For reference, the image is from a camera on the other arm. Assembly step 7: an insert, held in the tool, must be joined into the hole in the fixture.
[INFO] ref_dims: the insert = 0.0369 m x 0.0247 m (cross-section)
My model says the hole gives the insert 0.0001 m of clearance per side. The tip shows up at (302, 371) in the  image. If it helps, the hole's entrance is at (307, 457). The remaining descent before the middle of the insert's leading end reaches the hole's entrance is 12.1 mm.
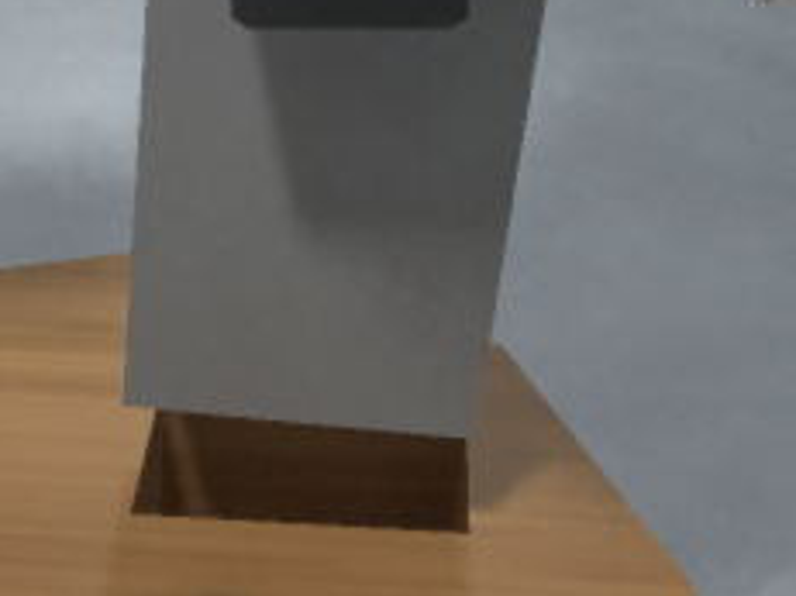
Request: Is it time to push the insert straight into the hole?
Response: Not yet. Swing the insert's back end 4 degrees to the left and 8 degrees toward the viewer, pivoting on its tip. Roll it 2 degrees clockwise, as seen from its back end. Move the insert 1.0 mm to the right. Then push it straight in.

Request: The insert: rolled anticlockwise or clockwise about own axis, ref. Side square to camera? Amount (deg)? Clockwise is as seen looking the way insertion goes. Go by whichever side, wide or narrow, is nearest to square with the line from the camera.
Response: Anticlockwise, 2 degrees
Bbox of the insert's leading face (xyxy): [122, 310, 474, 439]
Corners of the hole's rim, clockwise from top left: (160, 387), (466, 406), (469, 533), (130, 514)
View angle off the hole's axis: 54 degrees
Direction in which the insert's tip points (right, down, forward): [-0.14, 0.89, 0.44]
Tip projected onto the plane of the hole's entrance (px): (299, 459)
